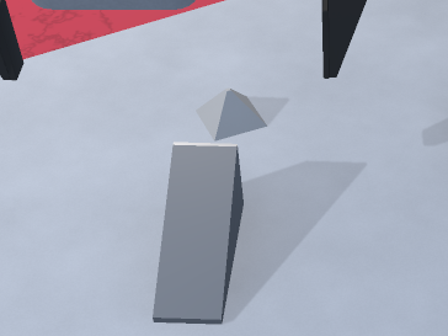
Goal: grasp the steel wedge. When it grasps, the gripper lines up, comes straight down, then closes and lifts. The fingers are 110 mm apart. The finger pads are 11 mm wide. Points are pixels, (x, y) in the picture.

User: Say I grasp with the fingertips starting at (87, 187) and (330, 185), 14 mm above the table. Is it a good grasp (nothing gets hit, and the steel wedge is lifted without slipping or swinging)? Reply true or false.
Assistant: true
